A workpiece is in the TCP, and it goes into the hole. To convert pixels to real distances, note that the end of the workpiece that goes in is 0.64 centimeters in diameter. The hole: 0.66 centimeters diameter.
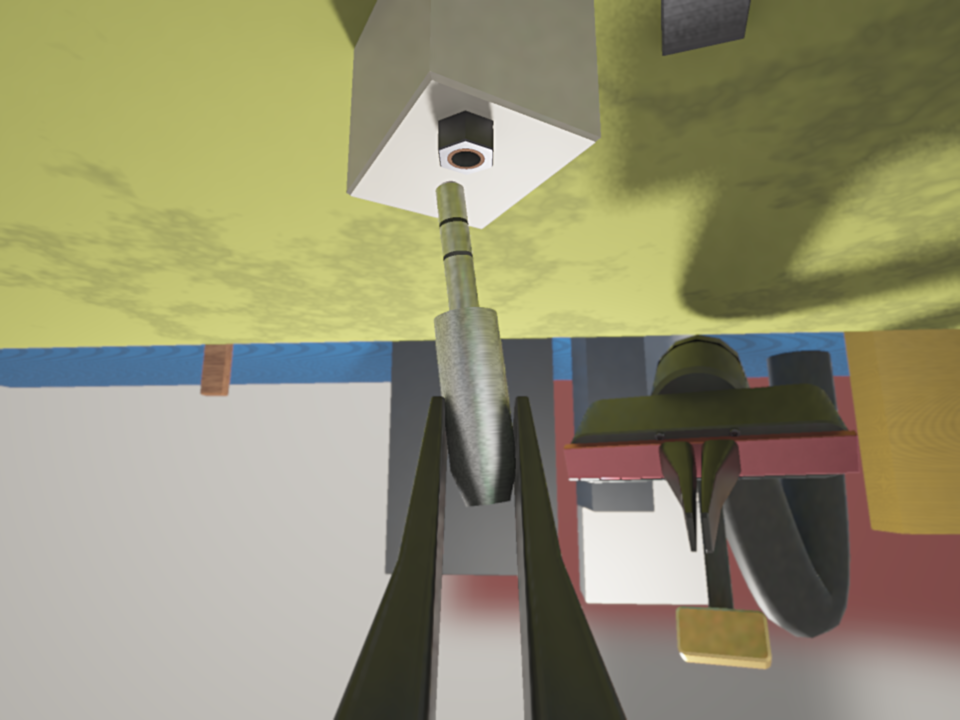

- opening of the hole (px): [466, 159]
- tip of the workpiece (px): [449, 186]
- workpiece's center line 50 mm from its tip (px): [477, 412]
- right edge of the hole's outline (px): [481, 159]
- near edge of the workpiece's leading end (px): [449, 180]
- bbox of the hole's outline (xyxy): [451, 150, 480, 167]
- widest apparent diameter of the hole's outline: 30 px
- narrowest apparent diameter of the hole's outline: 17 px
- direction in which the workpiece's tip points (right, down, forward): [-0.12, -0.97, 0.21]
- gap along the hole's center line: 5.9 mm
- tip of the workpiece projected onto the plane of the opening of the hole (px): [449, 161]
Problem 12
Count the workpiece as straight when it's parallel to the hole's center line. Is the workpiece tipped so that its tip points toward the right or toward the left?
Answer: Its tip points toward the left.
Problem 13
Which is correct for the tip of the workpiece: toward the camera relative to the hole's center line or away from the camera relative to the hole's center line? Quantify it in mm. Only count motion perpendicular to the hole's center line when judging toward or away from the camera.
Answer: away, 1.1 mm
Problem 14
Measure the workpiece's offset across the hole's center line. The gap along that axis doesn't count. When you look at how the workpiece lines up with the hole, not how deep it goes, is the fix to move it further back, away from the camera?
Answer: No
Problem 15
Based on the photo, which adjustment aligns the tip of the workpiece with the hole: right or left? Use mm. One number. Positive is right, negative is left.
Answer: 3.6
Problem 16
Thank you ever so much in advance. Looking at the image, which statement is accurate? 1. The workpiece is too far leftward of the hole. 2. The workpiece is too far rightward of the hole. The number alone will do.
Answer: 1
